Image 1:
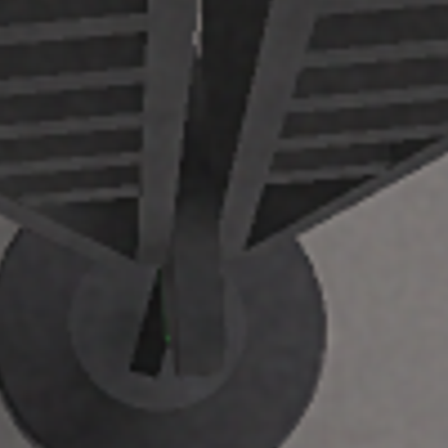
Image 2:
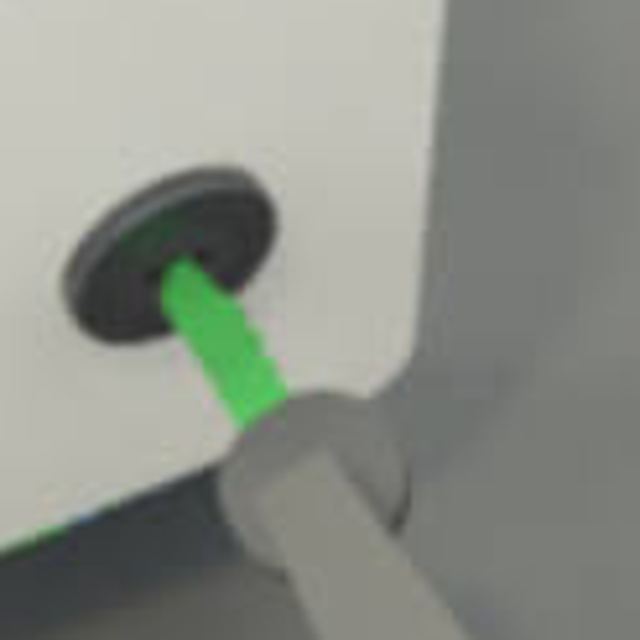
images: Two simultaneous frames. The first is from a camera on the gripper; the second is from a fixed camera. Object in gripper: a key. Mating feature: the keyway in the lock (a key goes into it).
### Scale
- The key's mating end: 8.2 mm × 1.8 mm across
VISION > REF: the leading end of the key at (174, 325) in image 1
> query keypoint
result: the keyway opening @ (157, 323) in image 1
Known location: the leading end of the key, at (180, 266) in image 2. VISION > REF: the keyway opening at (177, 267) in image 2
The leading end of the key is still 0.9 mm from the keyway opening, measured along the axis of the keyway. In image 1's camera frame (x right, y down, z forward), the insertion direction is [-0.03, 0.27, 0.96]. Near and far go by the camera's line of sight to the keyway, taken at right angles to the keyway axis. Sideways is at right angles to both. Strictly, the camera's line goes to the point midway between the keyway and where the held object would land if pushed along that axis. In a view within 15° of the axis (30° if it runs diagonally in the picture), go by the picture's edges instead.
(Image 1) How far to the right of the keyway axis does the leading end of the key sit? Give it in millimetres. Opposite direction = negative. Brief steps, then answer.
Tip at (174, 325), keyway at (157, 323)
Gap along the axis ≈ 0.9 mm
Pushed straight in, it lands at (173, 328)
Its miss has a component of 16.5 px right
Scale that way ≈ 12.45 px/mm
Offset = 16.5 / 12.45 = 1.3 mm
Answer: 1.3

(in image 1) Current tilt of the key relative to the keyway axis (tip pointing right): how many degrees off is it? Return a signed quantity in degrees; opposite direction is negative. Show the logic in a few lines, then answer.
Tip at (174, 325)
30 mm back along its center line: (183, 220)
If it were straight, that would be at (219, 214)
The difference has a component of 31.1 px left
At about 15.24 px/mm, that's 31.1 / 15.24 = 2.0 mm
Its back end leans asin(2.0 / 30) = 4° that way, so its tip points right
Answer: 4

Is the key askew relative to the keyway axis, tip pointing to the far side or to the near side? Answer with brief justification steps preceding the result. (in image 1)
If it were straight, the key would be seen about 15° from end-on
It's seen about 13° from end-on
Its back end leans 15 - 13 = 2° to the near side, so its tip points to the far side
Answer: far side

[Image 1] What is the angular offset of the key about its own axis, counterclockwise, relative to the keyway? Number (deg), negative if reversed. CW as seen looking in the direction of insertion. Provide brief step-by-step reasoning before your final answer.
Across its tip, its midline runs from (163, 326) to (186, 324)
Matched to the keyway, that would run from (163, 322) to (185, 328)
So it's rolled about 21° counterclockwise
Answer: 21
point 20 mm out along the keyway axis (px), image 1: (183, 255)
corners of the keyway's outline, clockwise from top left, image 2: (143, 274), (211, 248), (210, 260), (143, 287)
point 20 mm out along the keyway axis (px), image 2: (254, 396)
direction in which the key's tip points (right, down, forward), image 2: [-0.46, -0.67, 0.58]
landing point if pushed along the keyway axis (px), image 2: (177, 260)
